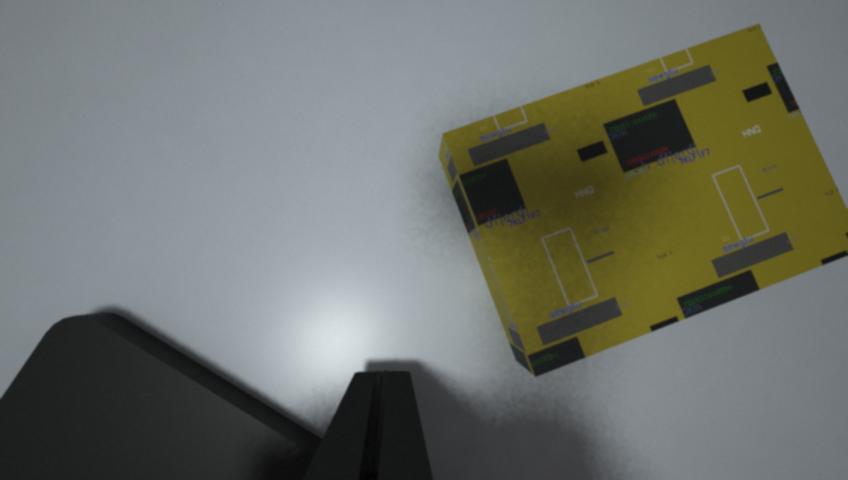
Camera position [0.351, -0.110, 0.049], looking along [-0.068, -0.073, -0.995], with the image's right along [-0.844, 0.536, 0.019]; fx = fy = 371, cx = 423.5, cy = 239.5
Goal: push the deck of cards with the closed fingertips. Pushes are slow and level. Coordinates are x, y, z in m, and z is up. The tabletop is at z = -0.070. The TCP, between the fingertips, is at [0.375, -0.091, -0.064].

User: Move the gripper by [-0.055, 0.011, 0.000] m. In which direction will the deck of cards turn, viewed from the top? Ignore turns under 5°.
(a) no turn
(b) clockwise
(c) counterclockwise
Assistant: c

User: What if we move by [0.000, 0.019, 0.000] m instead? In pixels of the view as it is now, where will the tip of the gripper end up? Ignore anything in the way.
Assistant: [418, 434]
